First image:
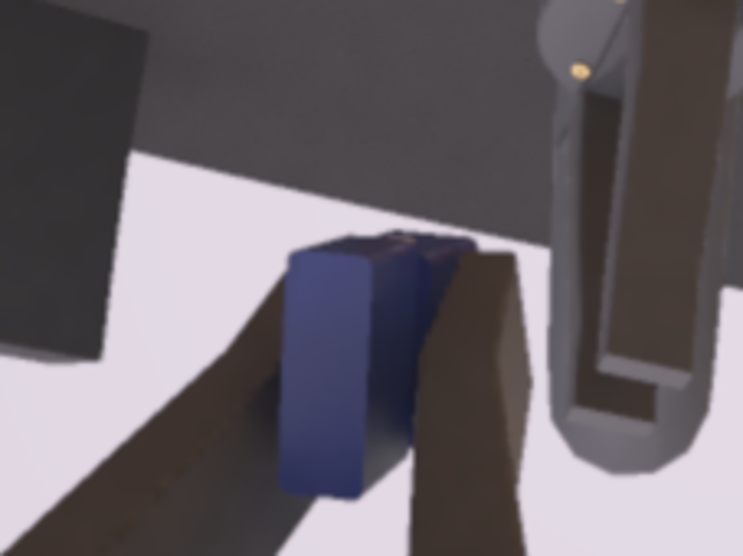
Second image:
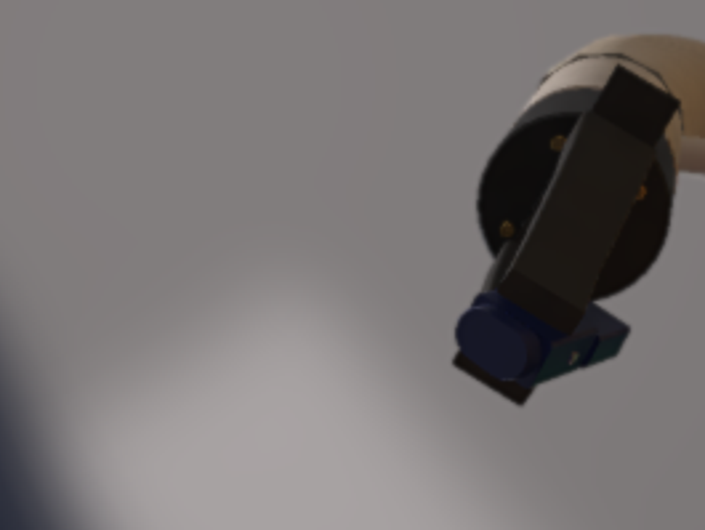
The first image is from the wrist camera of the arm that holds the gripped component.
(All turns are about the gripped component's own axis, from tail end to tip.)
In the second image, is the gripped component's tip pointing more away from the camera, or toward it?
toward
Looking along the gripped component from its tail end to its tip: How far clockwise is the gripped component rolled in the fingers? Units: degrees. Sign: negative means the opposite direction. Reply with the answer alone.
+6
